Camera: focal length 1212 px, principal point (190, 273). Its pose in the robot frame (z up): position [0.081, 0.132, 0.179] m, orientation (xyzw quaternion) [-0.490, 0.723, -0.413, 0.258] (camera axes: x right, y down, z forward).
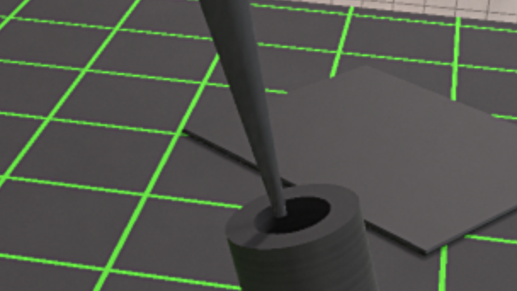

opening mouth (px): (291, 215)
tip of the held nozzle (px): (281, 215)
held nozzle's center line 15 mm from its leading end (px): (253, 108)
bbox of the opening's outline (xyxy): [253, 196, 330, 234]
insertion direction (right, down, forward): [0.25, 0.86, 0.45]
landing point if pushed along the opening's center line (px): (281, 217)
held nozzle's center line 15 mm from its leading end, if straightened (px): (255, 113)
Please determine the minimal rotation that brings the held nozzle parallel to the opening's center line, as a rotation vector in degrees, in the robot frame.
[-3, -11, 3]
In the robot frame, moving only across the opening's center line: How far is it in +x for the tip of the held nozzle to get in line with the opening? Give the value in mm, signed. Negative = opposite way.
-0.4
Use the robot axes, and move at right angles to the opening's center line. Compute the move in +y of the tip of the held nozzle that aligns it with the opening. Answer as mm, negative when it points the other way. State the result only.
-1.3
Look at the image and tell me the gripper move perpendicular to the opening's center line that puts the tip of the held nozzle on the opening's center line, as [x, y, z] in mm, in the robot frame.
[-0.4, -1.3, 0.4]
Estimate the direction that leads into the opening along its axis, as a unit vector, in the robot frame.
[-0.18, -0.23, -0.96]
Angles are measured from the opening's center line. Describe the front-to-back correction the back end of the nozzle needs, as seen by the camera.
Leaning toward the camera
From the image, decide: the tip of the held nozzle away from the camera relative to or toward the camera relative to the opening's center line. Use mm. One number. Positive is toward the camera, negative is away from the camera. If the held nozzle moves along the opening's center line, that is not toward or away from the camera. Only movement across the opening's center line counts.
0.1
